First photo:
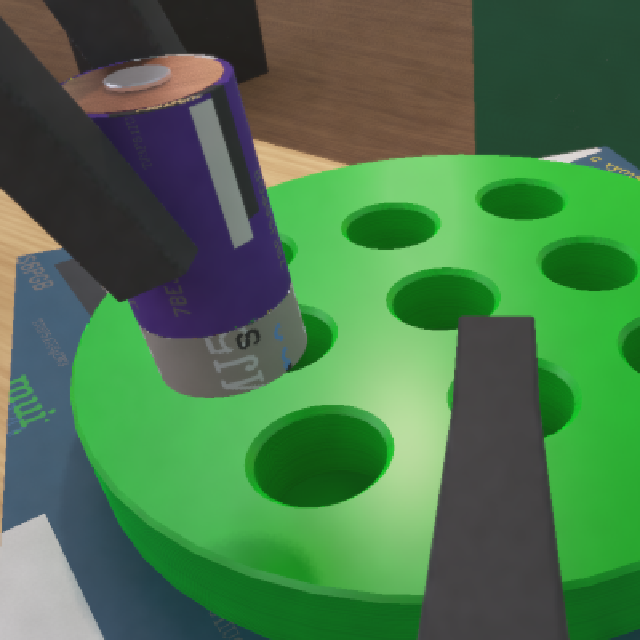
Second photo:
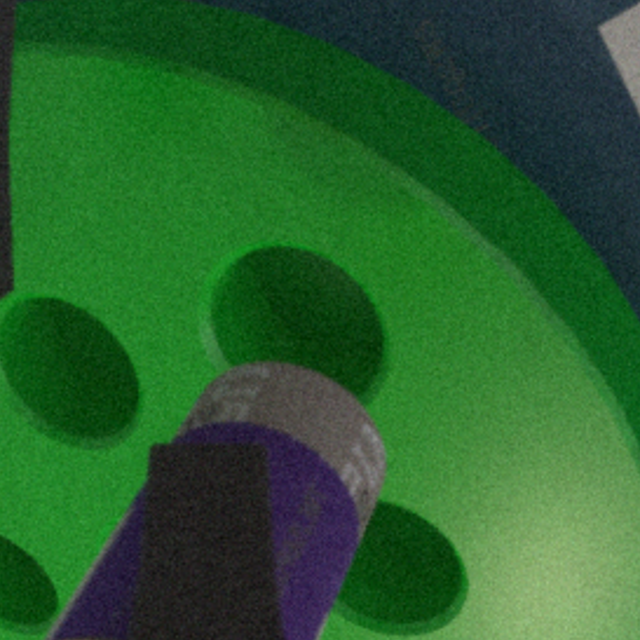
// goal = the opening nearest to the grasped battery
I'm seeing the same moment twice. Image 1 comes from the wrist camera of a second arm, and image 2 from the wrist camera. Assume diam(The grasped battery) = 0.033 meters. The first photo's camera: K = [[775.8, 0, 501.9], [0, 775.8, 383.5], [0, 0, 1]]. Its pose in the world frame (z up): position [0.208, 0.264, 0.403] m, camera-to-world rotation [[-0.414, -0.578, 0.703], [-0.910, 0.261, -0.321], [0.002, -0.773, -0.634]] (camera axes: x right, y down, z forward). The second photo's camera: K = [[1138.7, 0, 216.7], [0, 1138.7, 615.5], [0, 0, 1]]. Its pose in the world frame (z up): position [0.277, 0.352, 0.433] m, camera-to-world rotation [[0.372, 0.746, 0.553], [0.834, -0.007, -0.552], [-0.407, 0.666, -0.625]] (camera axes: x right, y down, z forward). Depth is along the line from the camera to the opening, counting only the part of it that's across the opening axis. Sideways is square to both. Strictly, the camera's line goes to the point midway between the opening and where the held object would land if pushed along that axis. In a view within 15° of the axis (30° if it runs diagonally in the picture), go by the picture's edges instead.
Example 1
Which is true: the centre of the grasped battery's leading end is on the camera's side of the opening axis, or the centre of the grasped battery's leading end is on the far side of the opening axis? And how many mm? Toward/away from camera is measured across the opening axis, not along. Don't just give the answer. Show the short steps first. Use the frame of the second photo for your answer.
The second photo: tip at (287, 449), opening at (291, 338)
The first photo: tip at (235, 352), opening at (320, 452)
Let g be the gap along the axis, d the offset away from the second photo's camera, and s the offset to the right in the second photo
s ≈ 10.2 mm
In the second photo it looks 14.4 mm out along the axis: 0.61 g + 0.79 d - 0.03 s = 14.4
In the first photo it looks -14.1 mm across the axis (right is positive): 0.68 d - 0.73 s = -14.1
Solving: g = 36.8 mm, d = -9.8 mm
So: 9.8 mm to the camera's side

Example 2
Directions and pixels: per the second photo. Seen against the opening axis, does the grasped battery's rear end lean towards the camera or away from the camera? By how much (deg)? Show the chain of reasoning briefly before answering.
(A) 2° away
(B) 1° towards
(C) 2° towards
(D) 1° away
Tip at (287, 449)
10 mm back along its center line: (267, 487)
If it were straight, that would be at (263, 486)
The difference has a component of 1.4 px towards the camera
At about 4.6 px/mm, that's 1.4 / 4.6 = 0.3 mm
Its rear end leans asin(0.3 / 10) = 2° that way, so its tip points away from the camera
So: C
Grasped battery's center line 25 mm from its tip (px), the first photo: (201, 257)
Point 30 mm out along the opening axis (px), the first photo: (302, 362)
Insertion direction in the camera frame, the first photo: [0.00, 0.77, 0.63]
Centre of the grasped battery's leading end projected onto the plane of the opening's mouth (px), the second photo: (361, 334)
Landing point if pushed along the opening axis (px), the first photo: (265, 464)
